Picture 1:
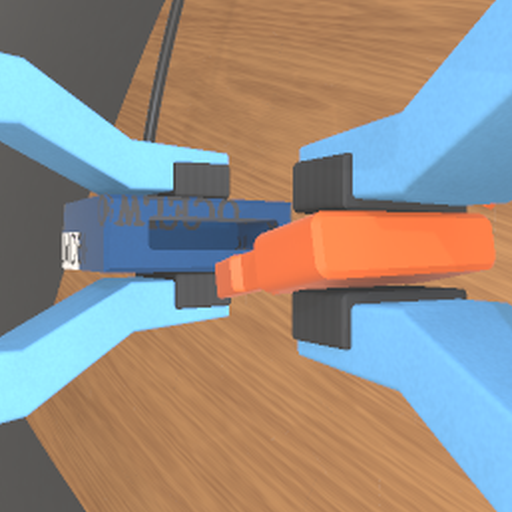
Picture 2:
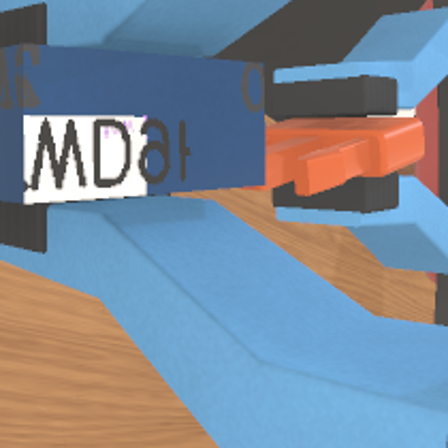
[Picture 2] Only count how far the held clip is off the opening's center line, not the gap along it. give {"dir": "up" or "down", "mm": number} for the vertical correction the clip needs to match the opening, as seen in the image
{"dir": "up", "mm": 9.1}
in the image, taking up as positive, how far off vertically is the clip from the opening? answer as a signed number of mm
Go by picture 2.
-9.1 mm
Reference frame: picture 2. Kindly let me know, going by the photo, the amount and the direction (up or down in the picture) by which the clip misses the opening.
Down, 9.1 mm
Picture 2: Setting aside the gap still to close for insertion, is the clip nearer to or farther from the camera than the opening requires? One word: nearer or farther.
farther
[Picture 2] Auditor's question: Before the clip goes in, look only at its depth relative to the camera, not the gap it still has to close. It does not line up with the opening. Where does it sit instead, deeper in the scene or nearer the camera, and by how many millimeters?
Deeper in the scene, 1.7 mm
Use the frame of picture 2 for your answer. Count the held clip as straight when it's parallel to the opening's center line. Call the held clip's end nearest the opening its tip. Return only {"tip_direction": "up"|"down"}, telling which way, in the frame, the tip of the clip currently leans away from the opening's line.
{"tip_direction": "down"}
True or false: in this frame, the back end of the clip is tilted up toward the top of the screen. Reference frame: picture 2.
True
